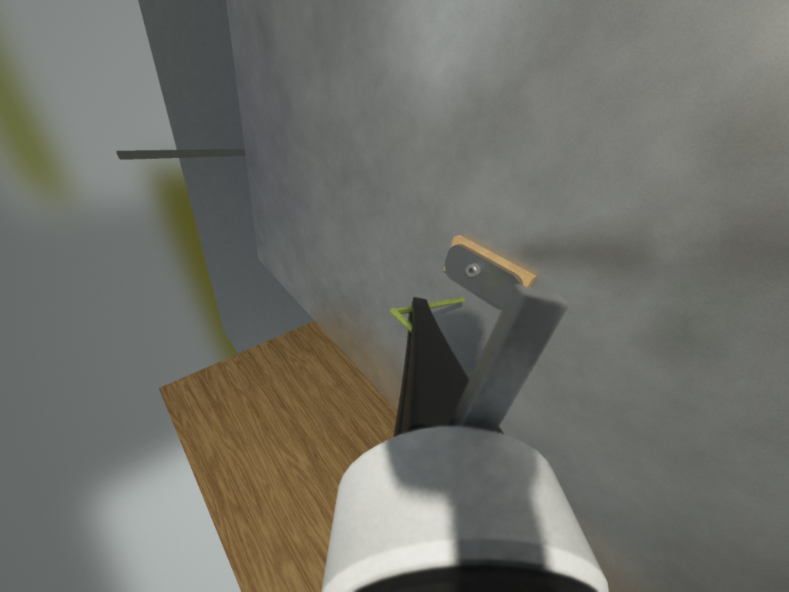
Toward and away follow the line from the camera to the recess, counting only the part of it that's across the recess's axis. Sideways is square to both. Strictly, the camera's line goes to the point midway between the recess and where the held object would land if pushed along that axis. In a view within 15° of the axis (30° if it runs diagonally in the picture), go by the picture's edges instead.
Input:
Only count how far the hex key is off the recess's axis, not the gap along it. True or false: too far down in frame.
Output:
True
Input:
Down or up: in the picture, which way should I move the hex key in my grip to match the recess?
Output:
up
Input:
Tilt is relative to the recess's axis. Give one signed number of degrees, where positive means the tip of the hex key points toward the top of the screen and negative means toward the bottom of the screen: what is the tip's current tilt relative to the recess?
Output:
-13.0
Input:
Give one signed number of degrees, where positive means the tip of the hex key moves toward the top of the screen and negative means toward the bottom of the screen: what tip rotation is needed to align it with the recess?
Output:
13.0
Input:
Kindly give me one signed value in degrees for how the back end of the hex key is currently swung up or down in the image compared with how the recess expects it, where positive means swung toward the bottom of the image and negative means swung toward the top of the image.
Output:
-13.0°
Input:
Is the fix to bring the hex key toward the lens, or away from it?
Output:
Toward the lens, 10.6 mm.
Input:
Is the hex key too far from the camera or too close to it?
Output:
Too far from the camera, by 10.6 mm.
